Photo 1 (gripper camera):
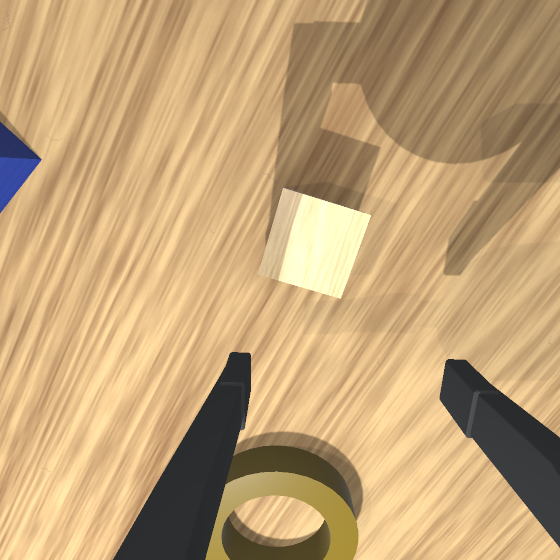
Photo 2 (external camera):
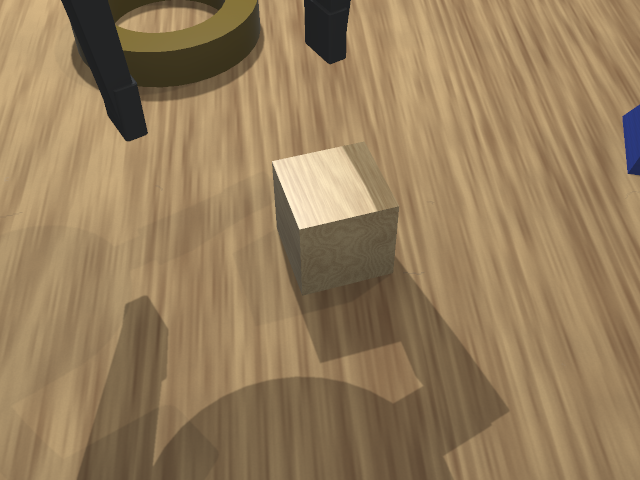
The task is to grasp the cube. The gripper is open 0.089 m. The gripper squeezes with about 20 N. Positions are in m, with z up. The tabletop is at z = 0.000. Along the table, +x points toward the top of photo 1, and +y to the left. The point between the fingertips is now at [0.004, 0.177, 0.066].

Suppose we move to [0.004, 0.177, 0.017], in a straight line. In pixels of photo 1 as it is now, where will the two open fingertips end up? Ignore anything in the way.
[258, 331] and [407, 336]

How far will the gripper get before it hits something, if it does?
All the way

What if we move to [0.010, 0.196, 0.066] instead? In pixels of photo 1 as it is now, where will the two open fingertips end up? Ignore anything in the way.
[208, 360] and [401, 367]

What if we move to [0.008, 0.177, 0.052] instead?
[253, 352] and [431, 357]

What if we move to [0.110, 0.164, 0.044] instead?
[279, 135] and [479, 141]
